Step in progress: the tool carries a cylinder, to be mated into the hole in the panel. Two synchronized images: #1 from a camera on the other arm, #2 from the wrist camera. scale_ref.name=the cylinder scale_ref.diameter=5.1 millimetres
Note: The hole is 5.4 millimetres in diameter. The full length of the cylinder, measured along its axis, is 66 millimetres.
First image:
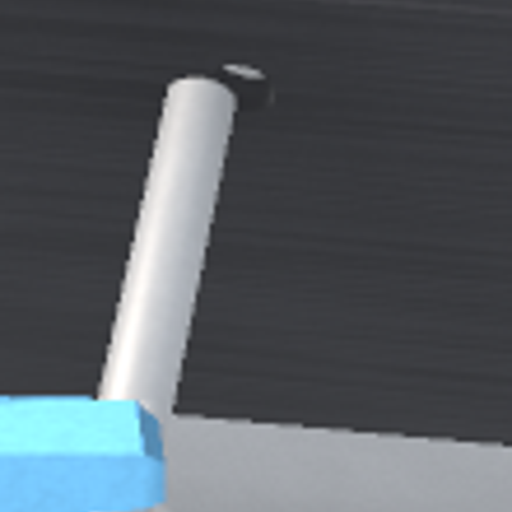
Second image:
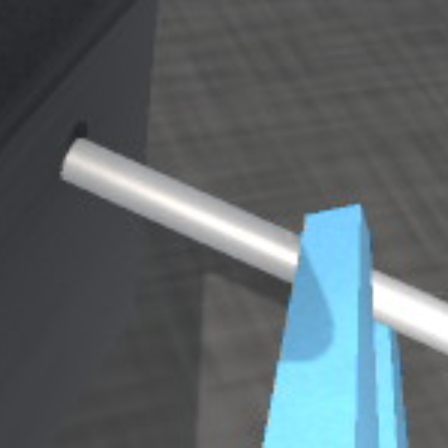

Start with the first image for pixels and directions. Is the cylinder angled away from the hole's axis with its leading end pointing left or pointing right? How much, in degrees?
left, 1°
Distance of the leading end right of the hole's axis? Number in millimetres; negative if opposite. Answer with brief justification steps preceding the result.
Leading end at x=202, y=93, hole at x=239, y=89
Gap along the axis ≈ 0.6 mm
Pushed straight in, it lands at x=204, y=86
Its miss has a component of 34.9 px left
Scale that way ≈ 13.46 px/mm
Offset = 34.9 / 13.46 = 2.6 mm
Final answer: -2.6
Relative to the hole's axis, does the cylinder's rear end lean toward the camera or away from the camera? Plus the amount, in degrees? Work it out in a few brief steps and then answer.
If it were straight, the cylinder would be seen about 53° from end-on
It's seen about 60° from end-on
Its rear end leans 60 - 53 = 7° away from the camera, so its leading end points toward the camera
Final answer: away, 7°
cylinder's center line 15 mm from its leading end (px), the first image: x=163, y=274
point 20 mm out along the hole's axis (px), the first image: x=186, y=316
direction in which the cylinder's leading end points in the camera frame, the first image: [0.11, -0.79, 0.61]
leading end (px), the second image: x=70, y=157
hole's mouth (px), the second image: x=76, y=142
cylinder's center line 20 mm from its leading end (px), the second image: x=231, y=230
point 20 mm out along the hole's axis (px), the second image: x=239, y=197
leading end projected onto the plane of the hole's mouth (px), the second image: x=65, y=156
